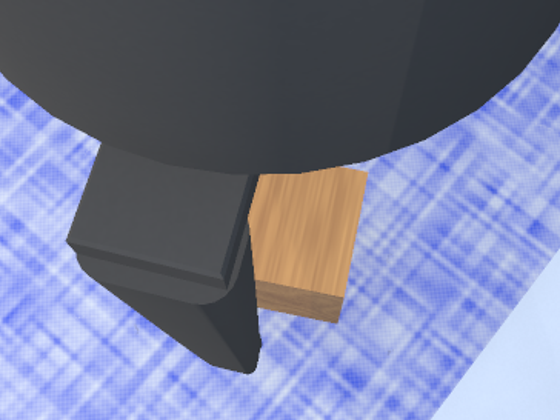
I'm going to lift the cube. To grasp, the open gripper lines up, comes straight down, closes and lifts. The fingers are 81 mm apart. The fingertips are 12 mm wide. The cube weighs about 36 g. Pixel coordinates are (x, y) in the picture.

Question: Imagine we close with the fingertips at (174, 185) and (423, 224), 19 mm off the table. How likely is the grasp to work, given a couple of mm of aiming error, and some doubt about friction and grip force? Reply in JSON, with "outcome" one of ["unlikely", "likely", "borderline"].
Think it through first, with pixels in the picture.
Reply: Way in: clear.
The fingers overlap it by 20 mm from their tips.
Width at the pads: 39 mm
Once gripped, the pads press on it head-on.
Weight: about 36 g
Center of mass: (291, 239), 12 mm horizontally from the middle of where it's gripped
The pads can hold that.
Answer: {"outcome": "likely"}
